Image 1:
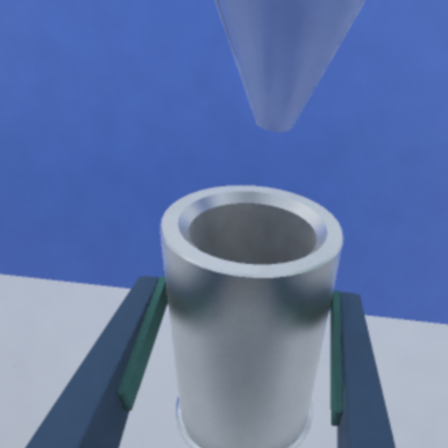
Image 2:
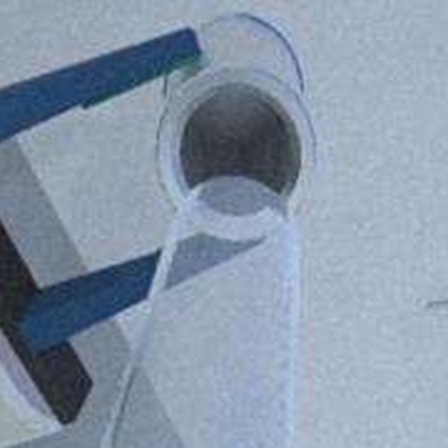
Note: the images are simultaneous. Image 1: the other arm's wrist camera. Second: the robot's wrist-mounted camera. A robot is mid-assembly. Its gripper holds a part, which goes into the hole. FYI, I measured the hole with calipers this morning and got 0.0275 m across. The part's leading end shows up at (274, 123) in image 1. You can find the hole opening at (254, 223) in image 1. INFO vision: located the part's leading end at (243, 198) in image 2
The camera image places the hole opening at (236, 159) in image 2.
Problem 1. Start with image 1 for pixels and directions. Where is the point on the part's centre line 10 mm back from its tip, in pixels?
(280, 62)
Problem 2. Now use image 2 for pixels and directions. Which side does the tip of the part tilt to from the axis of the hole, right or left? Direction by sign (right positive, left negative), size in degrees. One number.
5.2
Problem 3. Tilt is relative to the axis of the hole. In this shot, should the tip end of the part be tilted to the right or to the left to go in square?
It should be tilted to the left.
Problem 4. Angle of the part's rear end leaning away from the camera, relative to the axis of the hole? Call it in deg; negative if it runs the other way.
3.7
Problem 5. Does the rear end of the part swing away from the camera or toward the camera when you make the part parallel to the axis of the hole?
toward
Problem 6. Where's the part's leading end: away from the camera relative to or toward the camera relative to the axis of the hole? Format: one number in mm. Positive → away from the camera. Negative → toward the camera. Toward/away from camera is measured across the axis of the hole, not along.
3
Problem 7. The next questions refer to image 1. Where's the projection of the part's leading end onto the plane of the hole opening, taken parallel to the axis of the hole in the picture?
(267, 224)
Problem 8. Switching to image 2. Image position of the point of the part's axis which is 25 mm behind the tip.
(234, 247)
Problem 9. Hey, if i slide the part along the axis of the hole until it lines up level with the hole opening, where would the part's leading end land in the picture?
(241, 170)
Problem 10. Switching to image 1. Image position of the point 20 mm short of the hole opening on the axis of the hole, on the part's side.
(258, 124)
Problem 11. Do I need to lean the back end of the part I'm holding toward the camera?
No.
